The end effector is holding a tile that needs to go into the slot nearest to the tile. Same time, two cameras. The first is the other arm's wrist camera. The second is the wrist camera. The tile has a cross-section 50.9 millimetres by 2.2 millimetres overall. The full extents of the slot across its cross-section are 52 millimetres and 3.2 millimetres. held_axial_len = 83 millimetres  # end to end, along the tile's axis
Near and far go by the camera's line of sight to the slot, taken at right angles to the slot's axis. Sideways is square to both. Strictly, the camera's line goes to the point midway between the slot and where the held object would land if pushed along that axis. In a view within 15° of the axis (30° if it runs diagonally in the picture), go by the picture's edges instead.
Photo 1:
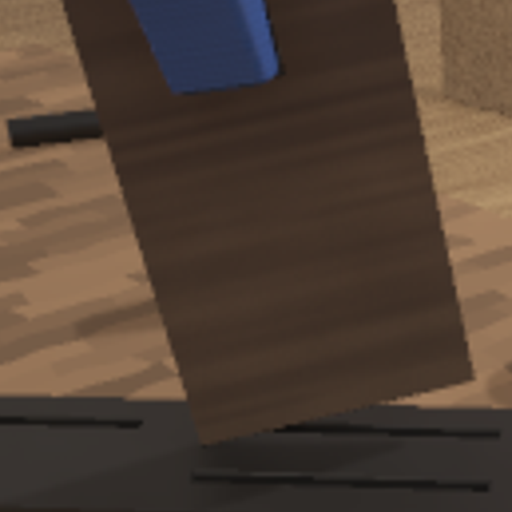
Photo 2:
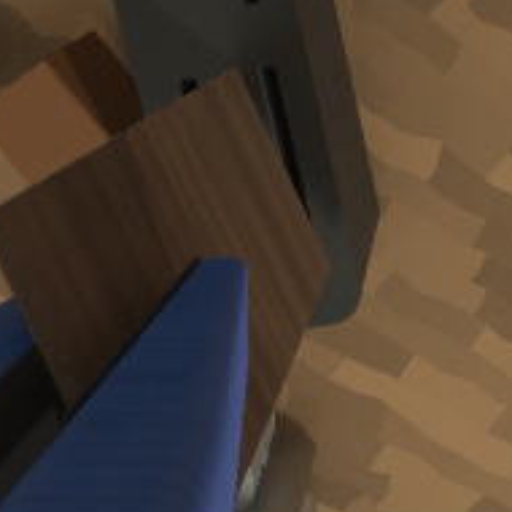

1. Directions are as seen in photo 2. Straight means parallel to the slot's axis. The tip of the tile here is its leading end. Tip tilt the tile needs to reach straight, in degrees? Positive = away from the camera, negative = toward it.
-9°
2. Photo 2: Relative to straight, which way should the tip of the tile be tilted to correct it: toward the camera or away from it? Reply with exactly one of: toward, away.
toward
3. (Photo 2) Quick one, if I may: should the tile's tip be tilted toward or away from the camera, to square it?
Toward
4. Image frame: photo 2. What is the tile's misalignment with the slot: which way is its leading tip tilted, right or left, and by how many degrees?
Right, 4 degrees
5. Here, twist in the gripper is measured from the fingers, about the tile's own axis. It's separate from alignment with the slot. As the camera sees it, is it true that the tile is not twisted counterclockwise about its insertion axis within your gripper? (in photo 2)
No
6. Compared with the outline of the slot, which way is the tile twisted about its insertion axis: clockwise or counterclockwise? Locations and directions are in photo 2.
It's twisted counterclockwise.
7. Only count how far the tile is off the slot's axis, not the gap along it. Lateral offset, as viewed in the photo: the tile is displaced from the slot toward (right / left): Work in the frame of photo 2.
Left
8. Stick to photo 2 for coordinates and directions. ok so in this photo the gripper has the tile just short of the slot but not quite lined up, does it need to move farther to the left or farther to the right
farther to the right
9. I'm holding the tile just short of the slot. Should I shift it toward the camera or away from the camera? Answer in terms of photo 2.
I should shift it away from the camera.
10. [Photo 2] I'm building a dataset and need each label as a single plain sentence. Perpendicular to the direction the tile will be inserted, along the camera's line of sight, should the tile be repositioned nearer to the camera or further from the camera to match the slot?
It should be repositioned further from the camera.
